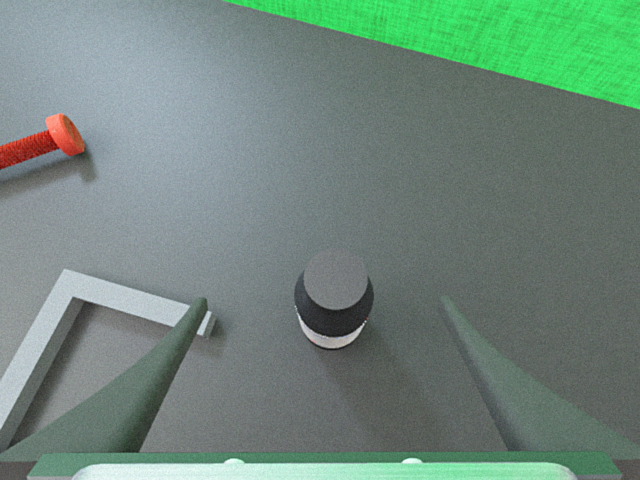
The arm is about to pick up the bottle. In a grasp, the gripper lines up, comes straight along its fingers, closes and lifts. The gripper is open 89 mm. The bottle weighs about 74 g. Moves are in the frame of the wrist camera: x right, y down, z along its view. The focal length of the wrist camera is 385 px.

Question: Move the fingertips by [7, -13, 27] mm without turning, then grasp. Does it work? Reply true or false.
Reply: true

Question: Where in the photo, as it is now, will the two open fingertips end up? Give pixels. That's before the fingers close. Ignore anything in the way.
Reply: [240, 265] and [434, 264]

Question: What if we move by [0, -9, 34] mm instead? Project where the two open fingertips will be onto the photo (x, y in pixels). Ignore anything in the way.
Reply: [228, 272] and [415, 271]

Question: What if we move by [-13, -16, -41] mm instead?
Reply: [116, 270] and [434, 268]

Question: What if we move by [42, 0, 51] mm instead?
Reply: [316, 287] and [487, 286]

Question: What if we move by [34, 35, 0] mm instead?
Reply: [294, 393] and [525, 392]
